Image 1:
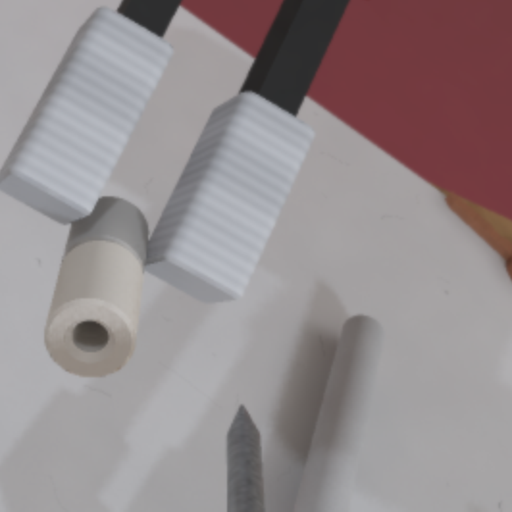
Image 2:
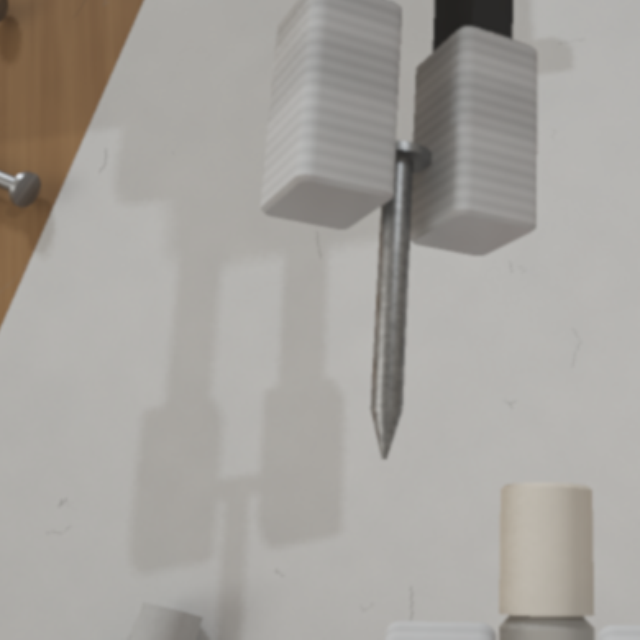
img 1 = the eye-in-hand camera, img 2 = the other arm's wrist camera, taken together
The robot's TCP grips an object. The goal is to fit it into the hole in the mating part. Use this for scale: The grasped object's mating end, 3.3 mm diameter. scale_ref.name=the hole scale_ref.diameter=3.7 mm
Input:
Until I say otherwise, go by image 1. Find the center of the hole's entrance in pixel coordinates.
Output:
[89, 340]
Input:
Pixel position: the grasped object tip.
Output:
[242, 406]
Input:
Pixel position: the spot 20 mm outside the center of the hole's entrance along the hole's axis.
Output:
[64, 475]
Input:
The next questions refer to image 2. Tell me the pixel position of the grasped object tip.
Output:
[384, 459]
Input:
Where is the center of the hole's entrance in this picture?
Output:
[546, 486]
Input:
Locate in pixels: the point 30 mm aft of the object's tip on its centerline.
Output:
[397, 178]
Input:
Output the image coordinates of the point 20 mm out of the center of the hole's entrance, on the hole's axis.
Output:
[545, 295]
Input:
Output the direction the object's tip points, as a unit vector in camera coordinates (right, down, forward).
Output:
[-0.02, 0.96, -0.30]
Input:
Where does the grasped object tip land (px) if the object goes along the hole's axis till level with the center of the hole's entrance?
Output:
[383, 481]
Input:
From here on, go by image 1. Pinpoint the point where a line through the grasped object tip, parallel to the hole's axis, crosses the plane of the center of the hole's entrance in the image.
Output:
[241, 393]
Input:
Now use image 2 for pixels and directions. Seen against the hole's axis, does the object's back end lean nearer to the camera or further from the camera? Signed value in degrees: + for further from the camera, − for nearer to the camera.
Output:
-1.0
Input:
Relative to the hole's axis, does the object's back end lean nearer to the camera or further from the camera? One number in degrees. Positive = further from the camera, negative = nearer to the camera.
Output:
-1.0
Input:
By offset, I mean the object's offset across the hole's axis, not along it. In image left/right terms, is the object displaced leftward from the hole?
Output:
Yes
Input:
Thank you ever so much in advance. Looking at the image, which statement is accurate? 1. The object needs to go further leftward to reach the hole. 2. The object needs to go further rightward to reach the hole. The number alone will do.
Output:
2
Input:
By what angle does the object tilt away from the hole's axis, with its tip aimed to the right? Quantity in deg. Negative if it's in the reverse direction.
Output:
-0.1
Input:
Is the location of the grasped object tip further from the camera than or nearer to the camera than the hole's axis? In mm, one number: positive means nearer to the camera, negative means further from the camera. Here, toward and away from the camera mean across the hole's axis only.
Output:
+1.7
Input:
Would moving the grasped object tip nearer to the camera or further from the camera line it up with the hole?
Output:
further
